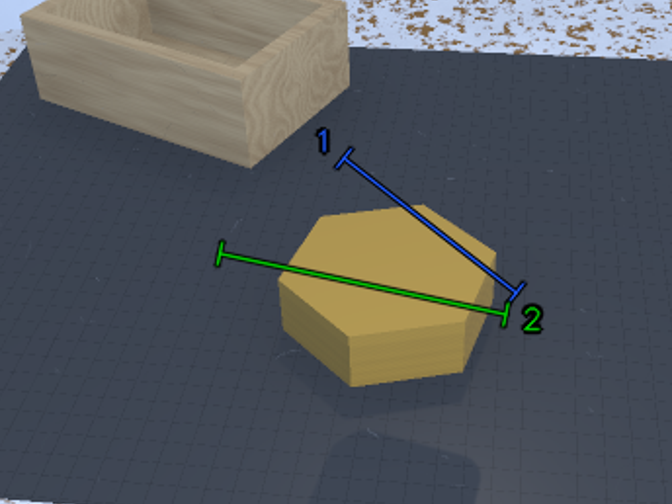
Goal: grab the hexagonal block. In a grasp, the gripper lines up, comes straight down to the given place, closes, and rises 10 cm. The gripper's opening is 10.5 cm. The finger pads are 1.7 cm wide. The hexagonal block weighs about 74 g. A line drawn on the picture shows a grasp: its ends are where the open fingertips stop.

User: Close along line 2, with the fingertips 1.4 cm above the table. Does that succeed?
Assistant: Yes.
